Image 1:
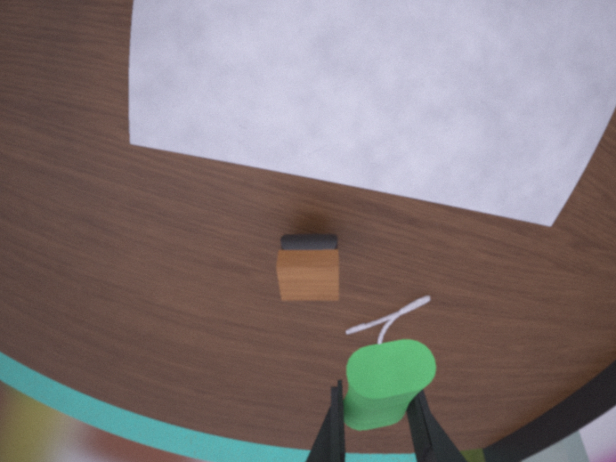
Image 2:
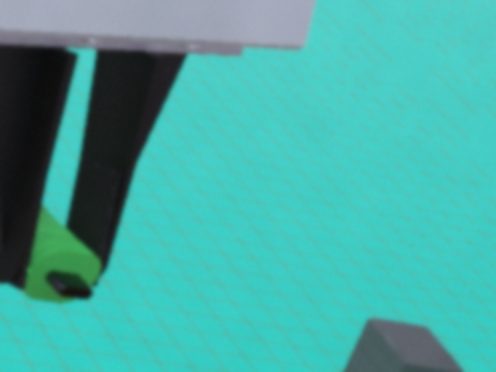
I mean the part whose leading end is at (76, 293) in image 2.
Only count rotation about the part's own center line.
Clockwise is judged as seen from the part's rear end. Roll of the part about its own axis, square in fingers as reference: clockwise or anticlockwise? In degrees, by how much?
8.9° anticlockwise
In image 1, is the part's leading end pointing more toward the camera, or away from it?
Away
